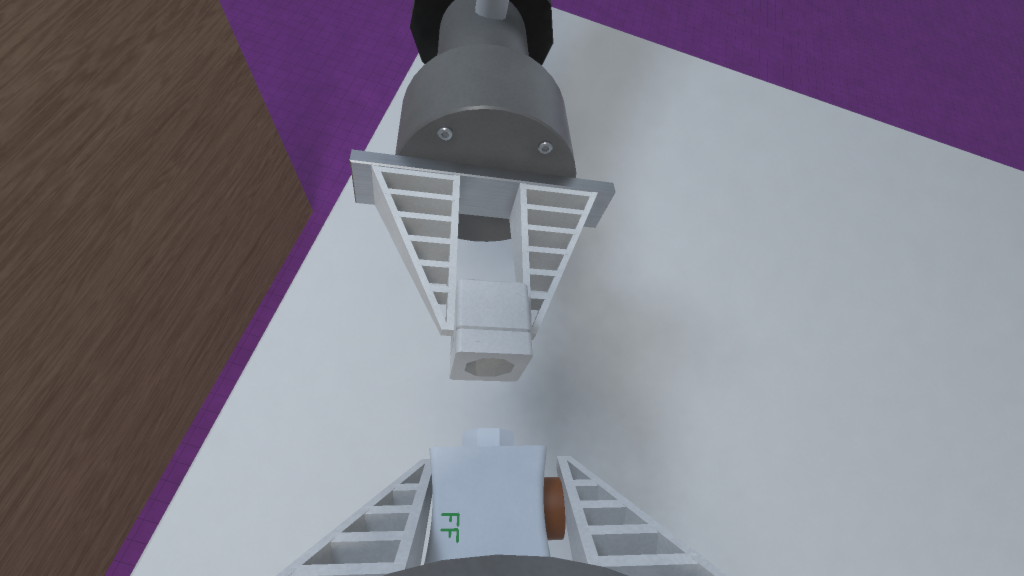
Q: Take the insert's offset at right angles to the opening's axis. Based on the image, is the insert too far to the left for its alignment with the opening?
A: Yes

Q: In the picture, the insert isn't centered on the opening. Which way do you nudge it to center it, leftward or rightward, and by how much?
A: Rightward, 0.6 mm

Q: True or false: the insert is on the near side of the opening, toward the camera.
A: False

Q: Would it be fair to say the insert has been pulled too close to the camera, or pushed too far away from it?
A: pushed

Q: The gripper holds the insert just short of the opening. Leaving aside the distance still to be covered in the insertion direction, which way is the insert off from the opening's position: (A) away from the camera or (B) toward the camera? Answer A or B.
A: A
